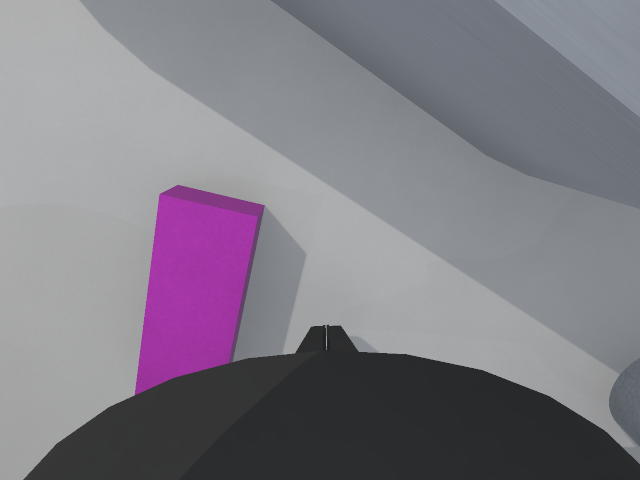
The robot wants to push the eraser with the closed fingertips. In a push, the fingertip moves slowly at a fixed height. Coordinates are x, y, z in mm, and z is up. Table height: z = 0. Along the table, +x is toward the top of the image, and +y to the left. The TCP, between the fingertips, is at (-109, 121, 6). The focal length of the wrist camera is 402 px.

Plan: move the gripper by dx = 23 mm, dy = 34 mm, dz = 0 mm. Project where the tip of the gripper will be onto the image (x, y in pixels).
(187, 252)

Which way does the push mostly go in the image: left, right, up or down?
left

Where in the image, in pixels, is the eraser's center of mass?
(198, 302)

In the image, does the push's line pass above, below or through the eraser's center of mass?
Above it

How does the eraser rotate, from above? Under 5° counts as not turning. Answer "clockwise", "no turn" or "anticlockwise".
anticlockwise
